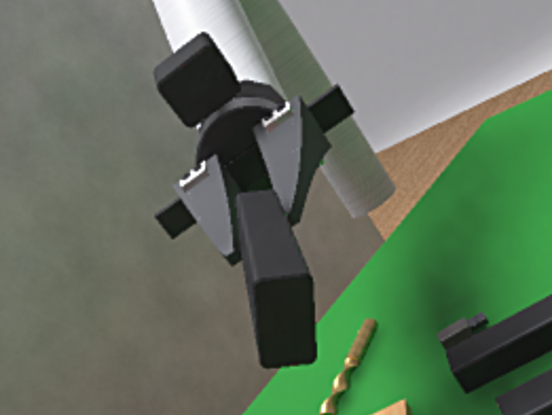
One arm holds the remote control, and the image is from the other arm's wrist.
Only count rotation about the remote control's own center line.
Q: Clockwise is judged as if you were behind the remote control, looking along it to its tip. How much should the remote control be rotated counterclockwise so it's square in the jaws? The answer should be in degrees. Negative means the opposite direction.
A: -30
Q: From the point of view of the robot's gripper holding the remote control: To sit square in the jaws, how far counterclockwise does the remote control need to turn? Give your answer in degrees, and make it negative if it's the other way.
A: -30
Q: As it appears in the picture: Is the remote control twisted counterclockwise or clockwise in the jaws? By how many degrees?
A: clockwise, 30°
